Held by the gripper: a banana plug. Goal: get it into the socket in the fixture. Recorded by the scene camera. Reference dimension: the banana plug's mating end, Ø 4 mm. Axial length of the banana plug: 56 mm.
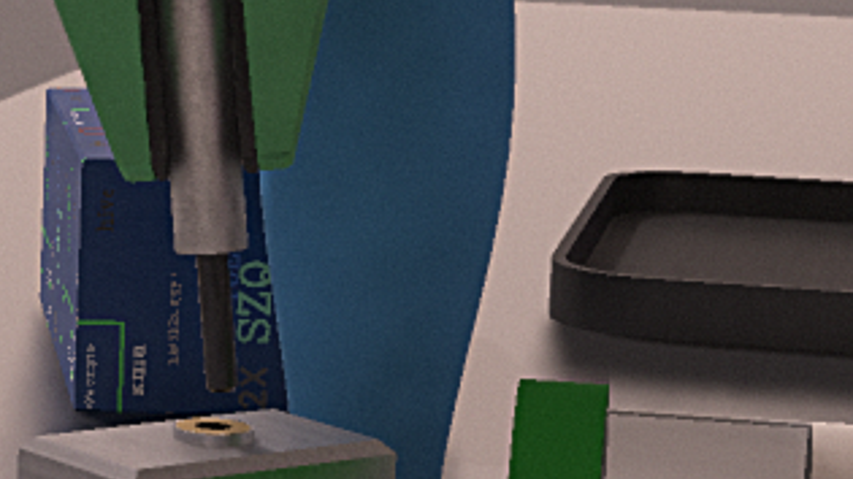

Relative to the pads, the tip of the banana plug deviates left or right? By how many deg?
left, 1°

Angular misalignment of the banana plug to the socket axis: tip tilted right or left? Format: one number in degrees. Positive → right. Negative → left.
7

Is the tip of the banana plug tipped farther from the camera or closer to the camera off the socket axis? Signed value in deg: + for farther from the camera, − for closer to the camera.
-1
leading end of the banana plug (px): (222, 390)
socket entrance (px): (213, 426)
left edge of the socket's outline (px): (194, 425)
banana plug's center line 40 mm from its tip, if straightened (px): (235, 73)
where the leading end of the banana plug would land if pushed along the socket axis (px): (221, 426)
